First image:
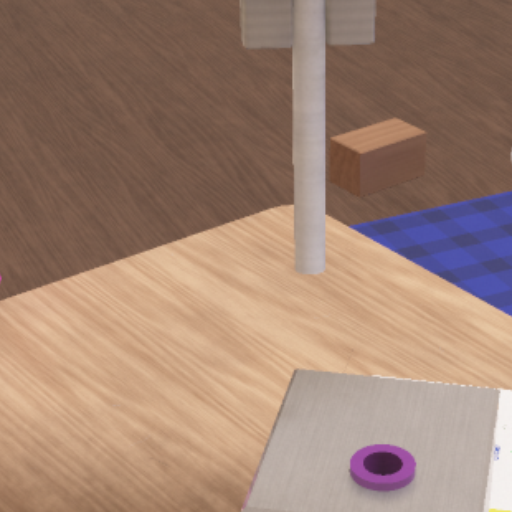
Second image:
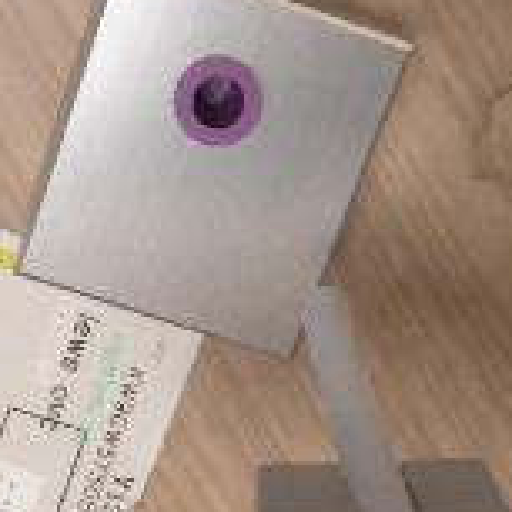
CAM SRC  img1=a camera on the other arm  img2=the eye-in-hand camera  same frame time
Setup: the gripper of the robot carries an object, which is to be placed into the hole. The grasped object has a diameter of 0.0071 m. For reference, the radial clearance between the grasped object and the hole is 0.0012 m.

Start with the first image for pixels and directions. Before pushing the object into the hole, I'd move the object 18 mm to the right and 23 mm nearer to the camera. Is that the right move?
Not yet. Swing the object's tail end 8° nearer to the camera, pivoting on its tip. Then make that move, and slide it straight in.
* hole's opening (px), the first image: (382, 463)
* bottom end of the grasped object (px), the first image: (309, 269)
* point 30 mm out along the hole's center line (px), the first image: (386, 356)
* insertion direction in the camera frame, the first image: [-0.02, 0.81, 0.58]
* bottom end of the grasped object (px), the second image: (322, 306)
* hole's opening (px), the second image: (218, 102)
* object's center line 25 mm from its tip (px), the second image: (343, 377)
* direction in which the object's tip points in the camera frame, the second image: [0.00, -0.42, 0.91]
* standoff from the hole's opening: 40 mm
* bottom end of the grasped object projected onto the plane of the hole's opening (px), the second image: (291, 245)
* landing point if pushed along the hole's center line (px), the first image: (311, 407)
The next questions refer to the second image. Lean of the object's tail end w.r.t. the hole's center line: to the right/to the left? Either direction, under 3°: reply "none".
none
